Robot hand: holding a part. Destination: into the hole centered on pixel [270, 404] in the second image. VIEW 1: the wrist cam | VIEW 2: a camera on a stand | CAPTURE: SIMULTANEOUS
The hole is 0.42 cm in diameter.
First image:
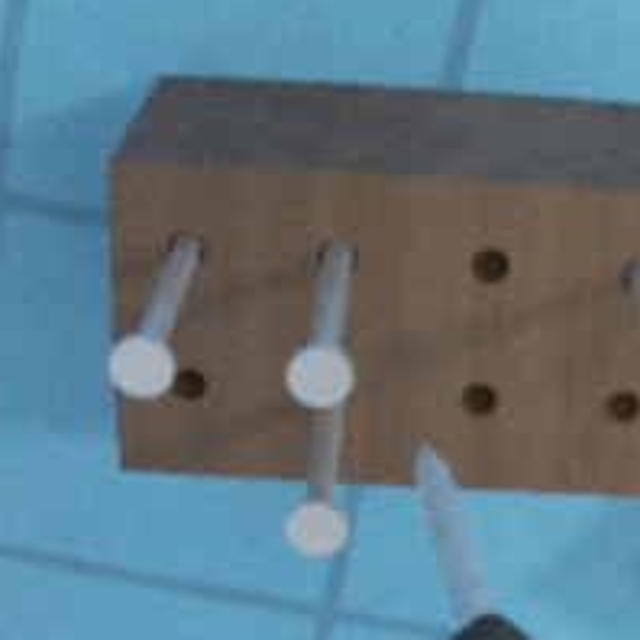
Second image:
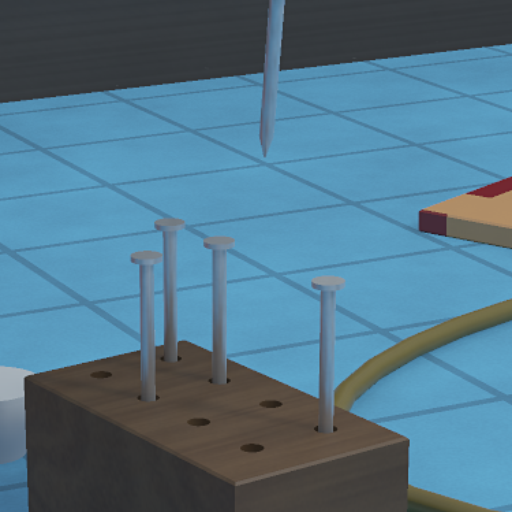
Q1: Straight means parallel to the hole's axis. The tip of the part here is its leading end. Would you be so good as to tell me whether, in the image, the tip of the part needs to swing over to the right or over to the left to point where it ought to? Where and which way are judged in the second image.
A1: It needs to swing 4° over to the right.
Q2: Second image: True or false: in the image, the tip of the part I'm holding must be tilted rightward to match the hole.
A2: True
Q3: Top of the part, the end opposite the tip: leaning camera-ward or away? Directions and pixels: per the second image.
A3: Camera-ward
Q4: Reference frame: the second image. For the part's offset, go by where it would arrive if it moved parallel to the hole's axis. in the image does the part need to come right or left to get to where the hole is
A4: right
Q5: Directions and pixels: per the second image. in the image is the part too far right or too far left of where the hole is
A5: too far left
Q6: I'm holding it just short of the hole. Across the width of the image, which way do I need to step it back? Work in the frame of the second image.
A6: To the right.
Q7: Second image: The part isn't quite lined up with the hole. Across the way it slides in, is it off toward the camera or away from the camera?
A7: away
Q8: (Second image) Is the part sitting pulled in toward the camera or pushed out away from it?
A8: Pushed out away from the camera, 7.7 mm.
